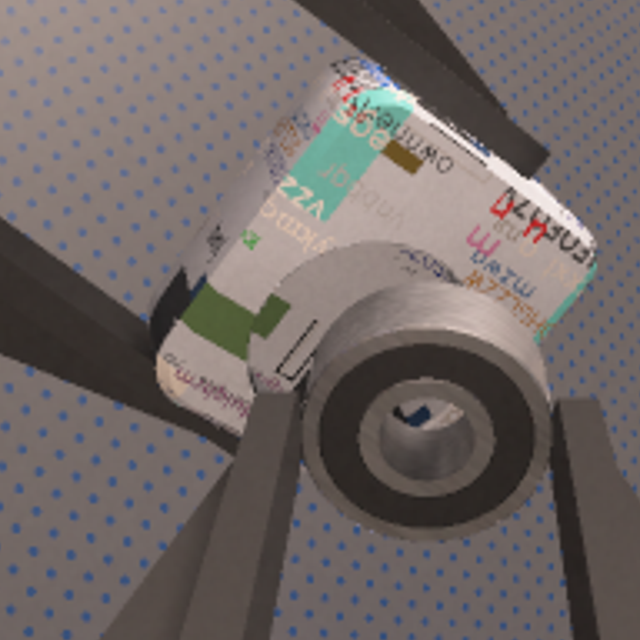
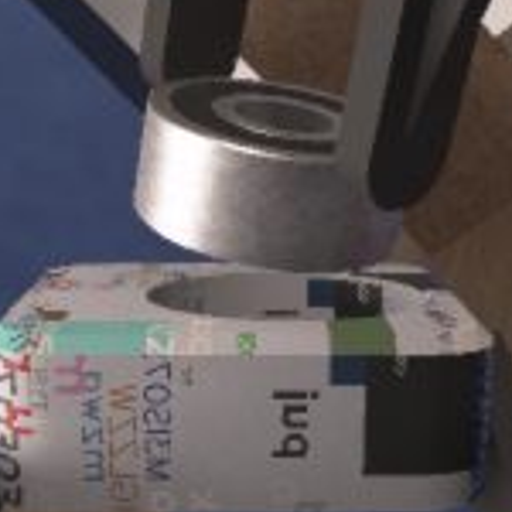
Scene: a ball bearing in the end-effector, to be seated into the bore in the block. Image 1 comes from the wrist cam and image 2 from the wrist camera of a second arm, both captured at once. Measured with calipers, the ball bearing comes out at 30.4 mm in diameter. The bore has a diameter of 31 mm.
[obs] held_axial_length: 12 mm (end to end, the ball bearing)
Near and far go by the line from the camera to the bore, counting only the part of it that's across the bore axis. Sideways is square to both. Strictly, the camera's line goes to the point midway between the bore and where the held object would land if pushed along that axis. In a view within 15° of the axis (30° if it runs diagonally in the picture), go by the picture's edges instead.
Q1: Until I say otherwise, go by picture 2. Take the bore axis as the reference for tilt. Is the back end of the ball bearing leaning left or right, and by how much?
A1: Right, 9.8°

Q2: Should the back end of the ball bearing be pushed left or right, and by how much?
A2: Left, 9.8°

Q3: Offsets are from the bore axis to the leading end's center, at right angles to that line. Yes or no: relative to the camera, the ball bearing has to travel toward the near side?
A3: Yes

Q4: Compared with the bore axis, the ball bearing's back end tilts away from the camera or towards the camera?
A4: Towards

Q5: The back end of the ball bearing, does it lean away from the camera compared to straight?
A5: No
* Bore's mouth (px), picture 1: (364, 352)
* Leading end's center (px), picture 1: (427, 390)
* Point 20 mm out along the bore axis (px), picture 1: (404, 432)
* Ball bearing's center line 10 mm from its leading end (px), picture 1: (426, 431)
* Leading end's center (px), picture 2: (265, 216)
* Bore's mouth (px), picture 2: (287, 291)
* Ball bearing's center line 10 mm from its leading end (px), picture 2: (281, 134)
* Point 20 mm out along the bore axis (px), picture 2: (288, 110)
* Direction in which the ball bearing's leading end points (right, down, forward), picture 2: [-0.16, 0.87, 0.47]
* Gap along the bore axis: 7.5 mm
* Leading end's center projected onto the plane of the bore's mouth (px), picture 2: (265, 281)
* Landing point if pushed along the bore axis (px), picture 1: (412, 362)
